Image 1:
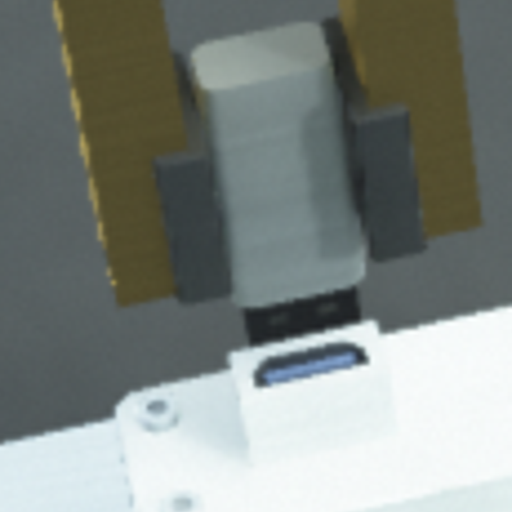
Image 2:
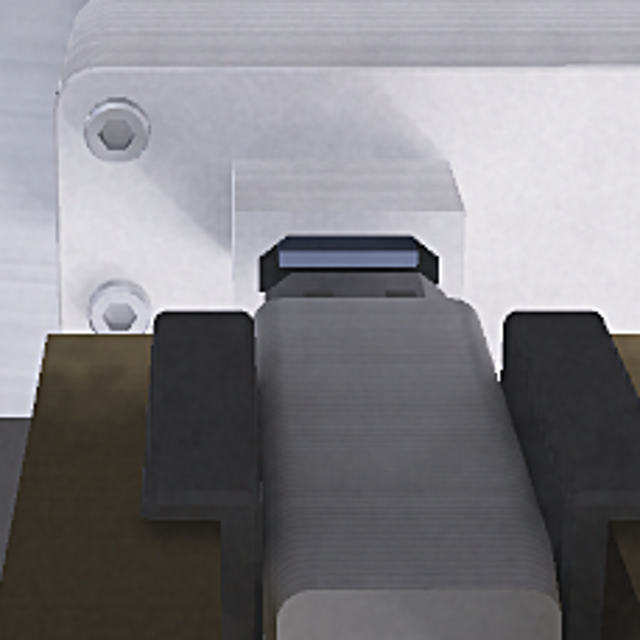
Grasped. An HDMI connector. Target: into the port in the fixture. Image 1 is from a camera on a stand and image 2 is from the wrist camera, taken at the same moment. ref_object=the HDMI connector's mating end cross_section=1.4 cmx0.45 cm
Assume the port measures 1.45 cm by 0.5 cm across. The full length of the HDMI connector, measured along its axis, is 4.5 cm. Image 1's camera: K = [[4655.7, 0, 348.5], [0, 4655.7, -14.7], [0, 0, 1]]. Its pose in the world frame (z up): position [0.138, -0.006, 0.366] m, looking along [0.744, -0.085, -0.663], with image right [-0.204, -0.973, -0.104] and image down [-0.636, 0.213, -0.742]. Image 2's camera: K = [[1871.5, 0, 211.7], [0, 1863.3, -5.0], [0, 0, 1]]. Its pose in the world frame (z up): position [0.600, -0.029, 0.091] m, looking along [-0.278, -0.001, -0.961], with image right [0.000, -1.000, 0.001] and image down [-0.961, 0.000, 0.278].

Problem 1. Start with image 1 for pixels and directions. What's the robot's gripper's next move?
It's lined up and straight, so push it straight in.
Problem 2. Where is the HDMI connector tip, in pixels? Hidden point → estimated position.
(302, 325)
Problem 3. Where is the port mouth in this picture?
(309, 362)
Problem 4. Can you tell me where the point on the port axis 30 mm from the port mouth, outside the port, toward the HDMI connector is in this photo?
(281, 189)
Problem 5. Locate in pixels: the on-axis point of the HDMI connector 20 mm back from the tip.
(284, 209)
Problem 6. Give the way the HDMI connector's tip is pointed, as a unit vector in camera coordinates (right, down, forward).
[0.10, 0.74, 0.66]
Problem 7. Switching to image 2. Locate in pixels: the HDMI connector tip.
(354, 297)
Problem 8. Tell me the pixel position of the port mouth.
(348, 263)
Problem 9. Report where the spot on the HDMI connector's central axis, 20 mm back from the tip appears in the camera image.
(377, 426)
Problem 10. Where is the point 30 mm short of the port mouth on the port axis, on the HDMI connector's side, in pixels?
(381, 454)
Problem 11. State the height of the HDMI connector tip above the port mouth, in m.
0.007
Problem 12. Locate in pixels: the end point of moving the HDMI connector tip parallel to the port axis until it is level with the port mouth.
(348, 262)
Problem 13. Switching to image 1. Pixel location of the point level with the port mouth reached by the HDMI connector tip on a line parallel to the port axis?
(308, 362)
